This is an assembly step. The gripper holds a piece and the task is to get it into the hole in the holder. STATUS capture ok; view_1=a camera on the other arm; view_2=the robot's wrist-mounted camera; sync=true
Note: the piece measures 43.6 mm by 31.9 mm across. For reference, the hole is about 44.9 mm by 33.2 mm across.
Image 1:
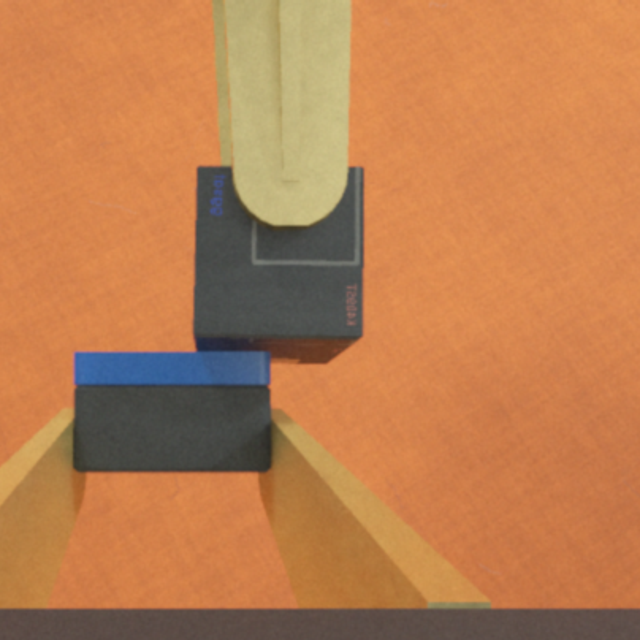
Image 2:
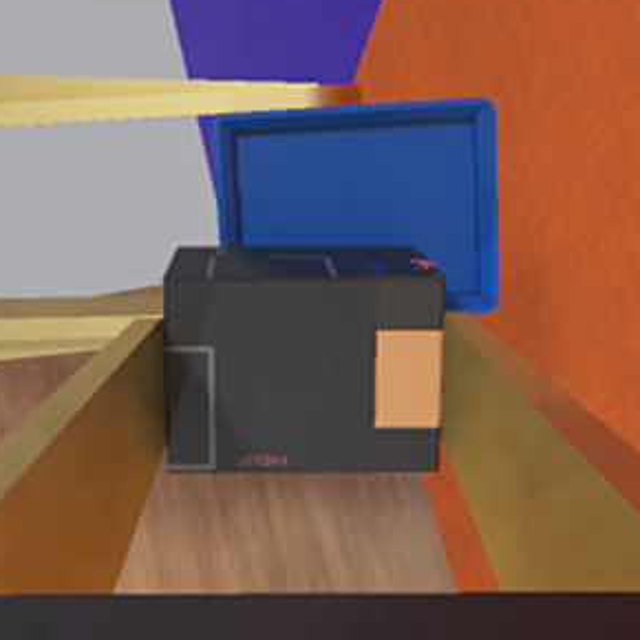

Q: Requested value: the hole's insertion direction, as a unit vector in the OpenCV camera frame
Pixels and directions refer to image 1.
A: [0.00, 1.00, -0.05]

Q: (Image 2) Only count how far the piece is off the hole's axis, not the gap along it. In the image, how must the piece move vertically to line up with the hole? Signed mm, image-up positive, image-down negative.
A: +21.6 mm

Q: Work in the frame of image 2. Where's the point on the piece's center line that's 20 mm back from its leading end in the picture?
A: (300, 356)

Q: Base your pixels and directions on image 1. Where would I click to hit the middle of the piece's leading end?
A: (269, 352)

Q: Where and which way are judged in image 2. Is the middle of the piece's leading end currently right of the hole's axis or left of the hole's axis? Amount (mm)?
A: 11.2 mm left

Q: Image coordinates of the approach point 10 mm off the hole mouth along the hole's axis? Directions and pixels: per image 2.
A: (361, 219)

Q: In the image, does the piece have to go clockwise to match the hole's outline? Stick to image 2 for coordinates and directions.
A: No.

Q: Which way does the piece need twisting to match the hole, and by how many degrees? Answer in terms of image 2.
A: Counterclockwise, 3°

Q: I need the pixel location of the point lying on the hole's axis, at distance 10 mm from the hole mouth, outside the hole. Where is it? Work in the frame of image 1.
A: (172, 319)

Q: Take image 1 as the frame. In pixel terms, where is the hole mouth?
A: (172, 362)

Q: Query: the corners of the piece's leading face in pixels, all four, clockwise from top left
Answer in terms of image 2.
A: (181, 249), (410, 248), (407, 408), (184, 408)

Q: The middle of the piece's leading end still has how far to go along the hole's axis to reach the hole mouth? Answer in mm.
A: 1.1 mm

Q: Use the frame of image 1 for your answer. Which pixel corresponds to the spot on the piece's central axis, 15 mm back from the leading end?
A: (270, 283)

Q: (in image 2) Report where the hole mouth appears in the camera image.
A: (357, 214)

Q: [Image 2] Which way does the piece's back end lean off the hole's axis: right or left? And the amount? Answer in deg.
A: 2° right

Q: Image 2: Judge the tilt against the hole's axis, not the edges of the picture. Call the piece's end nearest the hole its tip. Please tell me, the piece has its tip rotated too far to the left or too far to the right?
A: Too far to the left.

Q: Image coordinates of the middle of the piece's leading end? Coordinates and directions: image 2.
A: (295, 330)

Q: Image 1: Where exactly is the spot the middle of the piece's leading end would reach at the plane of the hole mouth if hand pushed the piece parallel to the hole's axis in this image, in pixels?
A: (269, 357)

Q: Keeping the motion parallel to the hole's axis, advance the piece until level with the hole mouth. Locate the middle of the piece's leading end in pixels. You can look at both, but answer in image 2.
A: (295, 328)

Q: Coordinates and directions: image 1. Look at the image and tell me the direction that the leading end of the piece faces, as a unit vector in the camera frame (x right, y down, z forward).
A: [-0.03, 1.00, -0.08]

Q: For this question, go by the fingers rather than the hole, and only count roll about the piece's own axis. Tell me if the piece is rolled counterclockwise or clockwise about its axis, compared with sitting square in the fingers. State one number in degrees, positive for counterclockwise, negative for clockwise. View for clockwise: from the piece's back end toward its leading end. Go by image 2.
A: -1
